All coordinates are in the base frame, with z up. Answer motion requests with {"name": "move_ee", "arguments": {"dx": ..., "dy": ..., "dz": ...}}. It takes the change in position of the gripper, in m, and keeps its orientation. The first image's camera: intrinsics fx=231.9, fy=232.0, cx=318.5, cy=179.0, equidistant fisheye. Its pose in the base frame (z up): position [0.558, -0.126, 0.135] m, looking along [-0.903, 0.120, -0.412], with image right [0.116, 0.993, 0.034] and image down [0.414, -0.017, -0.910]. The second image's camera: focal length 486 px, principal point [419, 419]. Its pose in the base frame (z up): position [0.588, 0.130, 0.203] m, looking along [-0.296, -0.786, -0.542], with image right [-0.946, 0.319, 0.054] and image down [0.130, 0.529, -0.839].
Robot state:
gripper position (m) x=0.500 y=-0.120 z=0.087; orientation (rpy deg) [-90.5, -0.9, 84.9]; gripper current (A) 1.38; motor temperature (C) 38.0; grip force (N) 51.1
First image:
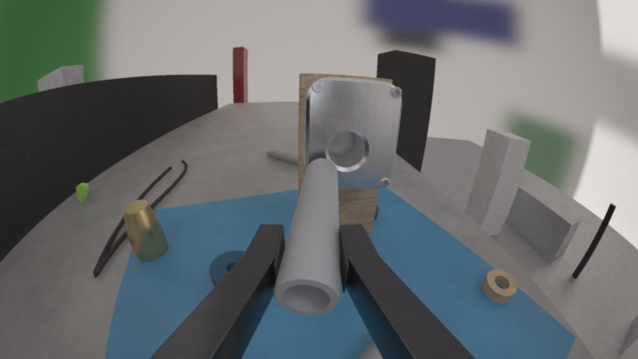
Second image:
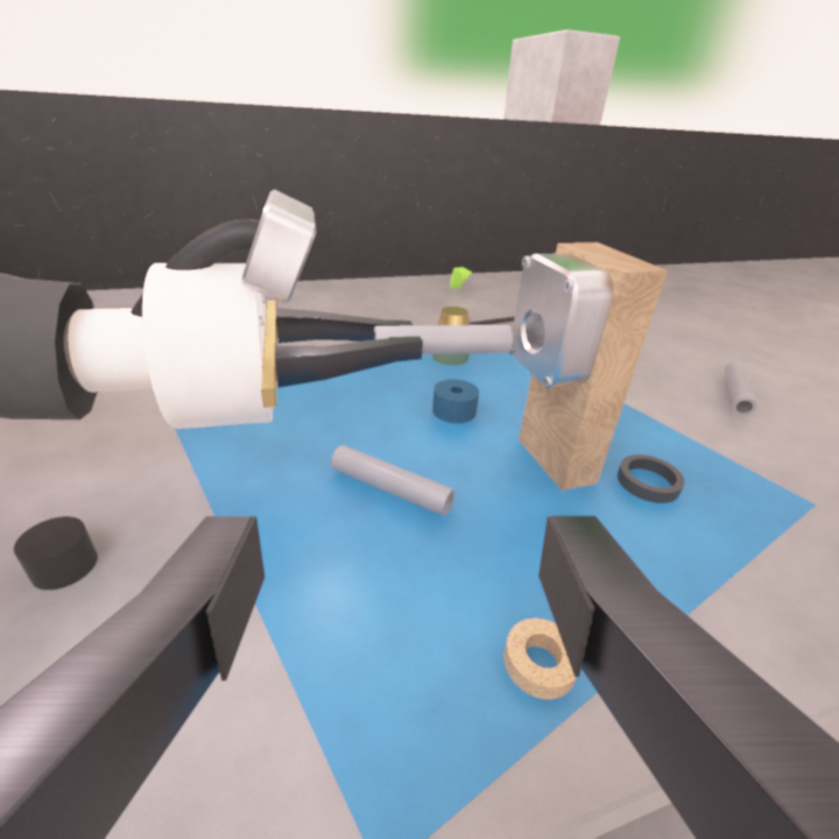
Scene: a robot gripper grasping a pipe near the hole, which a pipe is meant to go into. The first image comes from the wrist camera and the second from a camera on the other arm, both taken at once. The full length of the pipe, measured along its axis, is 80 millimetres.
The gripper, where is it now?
x=0.500 y=-0.120 z=0.087

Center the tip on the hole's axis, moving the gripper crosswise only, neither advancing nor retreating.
{"name": "move_ee", "arguments": {"dx": 0.000, "dy": 0.015, "dz": 0.010}}
